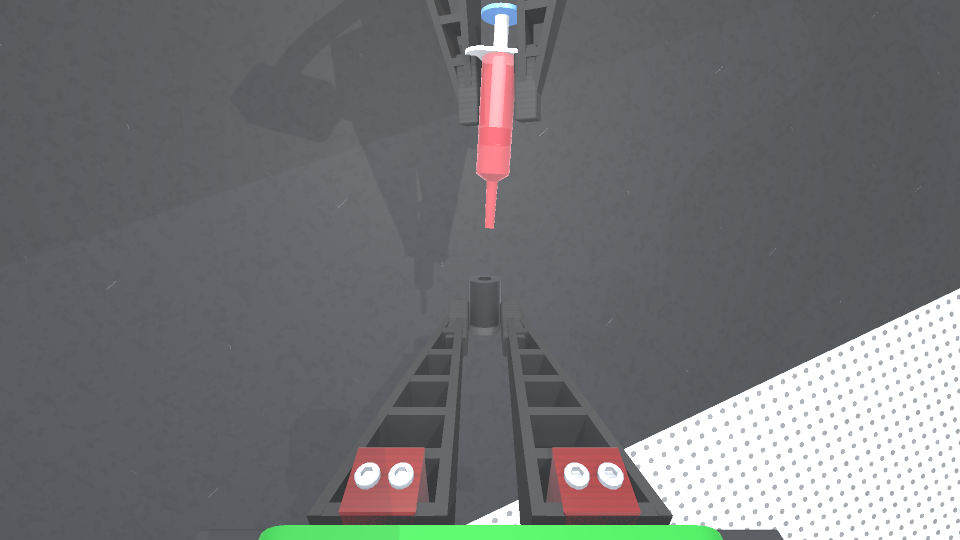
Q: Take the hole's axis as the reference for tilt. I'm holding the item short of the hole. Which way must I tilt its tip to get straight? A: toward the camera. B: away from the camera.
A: B
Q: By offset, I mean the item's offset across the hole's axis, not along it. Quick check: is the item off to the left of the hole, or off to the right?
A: It's off to the right.
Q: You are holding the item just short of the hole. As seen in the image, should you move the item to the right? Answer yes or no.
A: No
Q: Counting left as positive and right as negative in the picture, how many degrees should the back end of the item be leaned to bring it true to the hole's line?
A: 3°
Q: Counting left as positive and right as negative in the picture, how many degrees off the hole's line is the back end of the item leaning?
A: -3°
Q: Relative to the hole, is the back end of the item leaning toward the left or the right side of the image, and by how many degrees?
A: Toward the right side, 3 degrees
